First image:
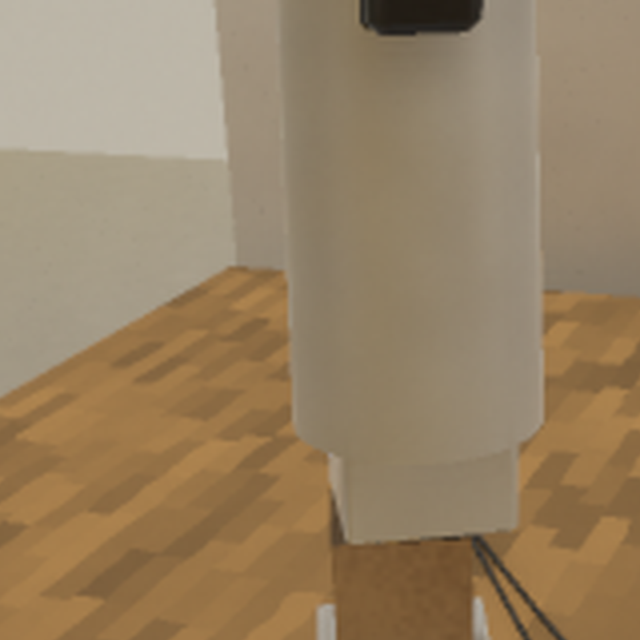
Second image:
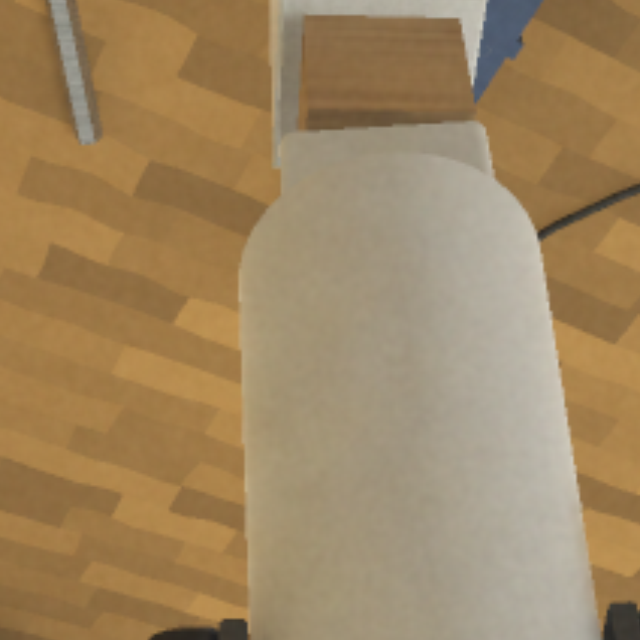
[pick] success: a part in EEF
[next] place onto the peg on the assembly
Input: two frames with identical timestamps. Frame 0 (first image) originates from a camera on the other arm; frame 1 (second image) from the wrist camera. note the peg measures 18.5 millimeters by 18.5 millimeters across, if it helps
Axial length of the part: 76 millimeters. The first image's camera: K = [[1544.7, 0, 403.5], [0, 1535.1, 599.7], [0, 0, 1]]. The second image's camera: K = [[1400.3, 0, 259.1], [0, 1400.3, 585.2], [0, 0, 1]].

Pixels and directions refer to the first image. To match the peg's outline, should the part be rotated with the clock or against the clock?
with
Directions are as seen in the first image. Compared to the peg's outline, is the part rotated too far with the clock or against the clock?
against
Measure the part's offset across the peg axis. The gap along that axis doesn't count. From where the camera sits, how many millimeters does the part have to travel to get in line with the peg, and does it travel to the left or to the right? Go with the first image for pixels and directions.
3 mm, to the left
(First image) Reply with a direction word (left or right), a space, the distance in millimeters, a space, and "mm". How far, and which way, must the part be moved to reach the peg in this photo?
left 3 mm
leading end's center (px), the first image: x=421, y=504
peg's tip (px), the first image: x=398, y=513
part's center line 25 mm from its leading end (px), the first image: x=415, y=326
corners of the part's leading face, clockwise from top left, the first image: x=329, y=479, x=487, y=465, x=520, y=531, x=346, y=547
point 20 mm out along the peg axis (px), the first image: x=393, y=373
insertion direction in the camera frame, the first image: [0.03, 0.89, 0.46]
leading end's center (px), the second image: x=382, y=211
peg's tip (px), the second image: x=384, y=182
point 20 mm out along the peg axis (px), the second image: x=394, y=296
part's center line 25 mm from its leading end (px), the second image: x=396, y=357
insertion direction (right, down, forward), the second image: [0.00, -0.78, 0.63]
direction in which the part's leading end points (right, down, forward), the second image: [0.00, -0.78, 0.63]
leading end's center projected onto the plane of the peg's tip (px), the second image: x=381, y=205
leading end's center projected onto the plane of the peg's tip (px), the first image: x=421, y=512
